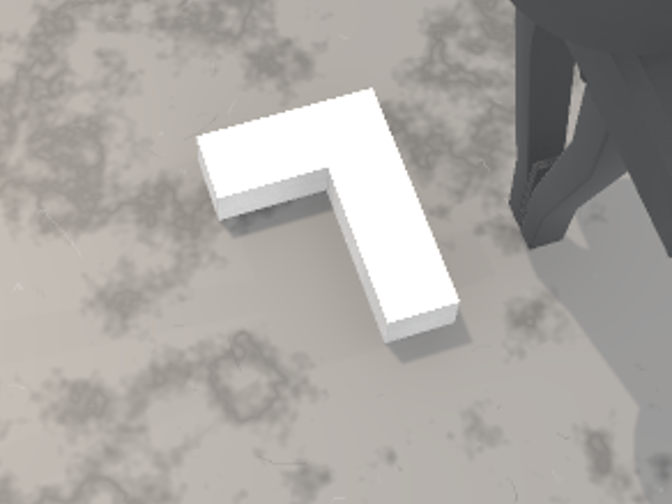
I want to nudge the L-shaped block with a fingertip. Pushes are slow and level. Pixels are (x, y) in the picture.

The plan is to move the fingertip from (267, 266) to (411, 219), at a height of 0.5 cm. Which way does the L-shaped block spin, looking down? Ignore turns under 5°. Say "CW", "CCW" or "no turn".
CCW
